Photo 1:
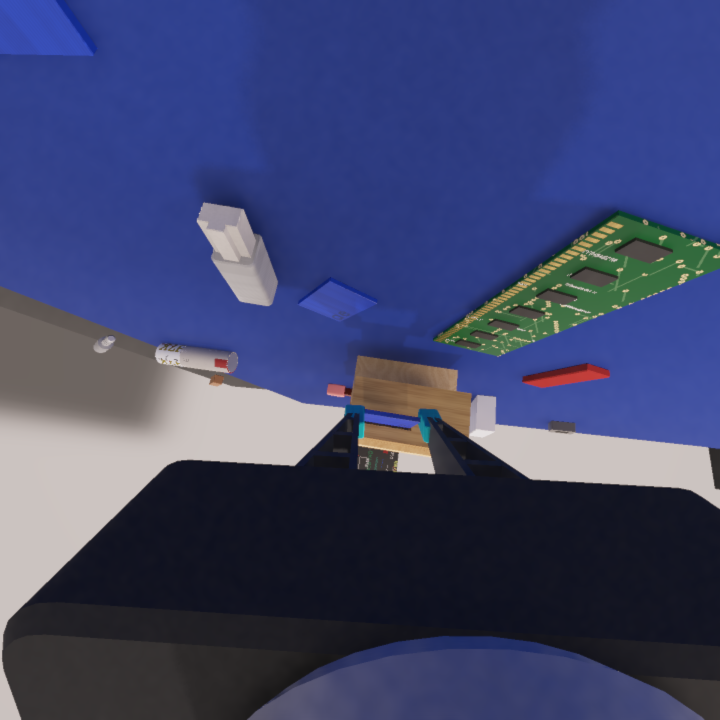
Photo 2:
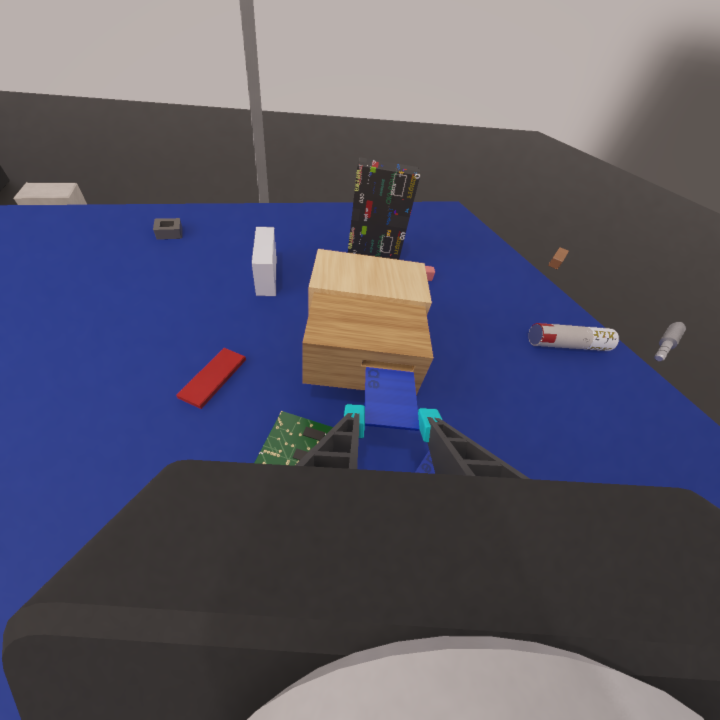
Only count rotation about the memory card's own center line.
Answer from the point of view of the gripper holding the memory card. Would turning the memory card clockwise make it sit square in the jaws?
No

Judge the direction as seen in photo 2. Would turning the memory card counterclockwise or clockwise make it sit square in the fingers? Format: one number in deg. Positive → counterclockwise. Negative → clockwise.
6

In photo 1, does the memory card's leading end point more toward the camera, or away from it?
Away

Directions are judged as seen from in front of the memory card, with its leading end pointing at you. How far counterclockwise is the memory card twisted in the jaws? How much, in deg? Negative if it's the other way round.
6
